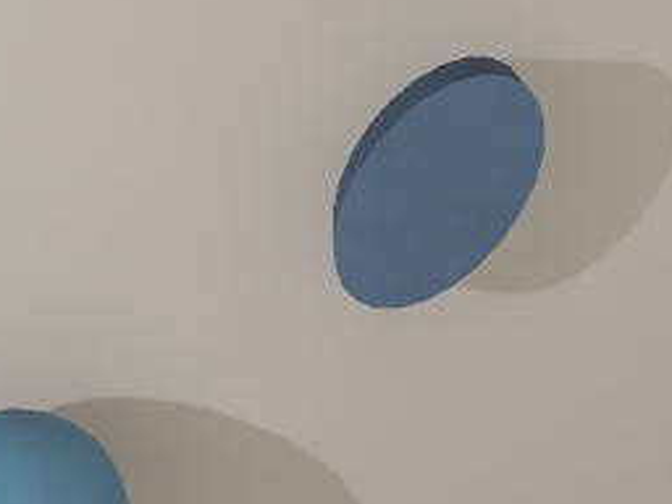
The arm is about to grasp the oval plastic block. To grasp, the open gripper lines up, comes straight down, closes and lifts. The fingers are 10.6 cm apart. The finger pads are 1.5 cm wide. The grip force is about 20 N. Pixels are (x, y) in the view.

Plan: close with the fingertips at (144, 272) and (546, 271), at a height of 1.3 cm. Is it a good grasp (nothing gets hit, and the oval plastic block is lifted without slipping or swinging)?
No
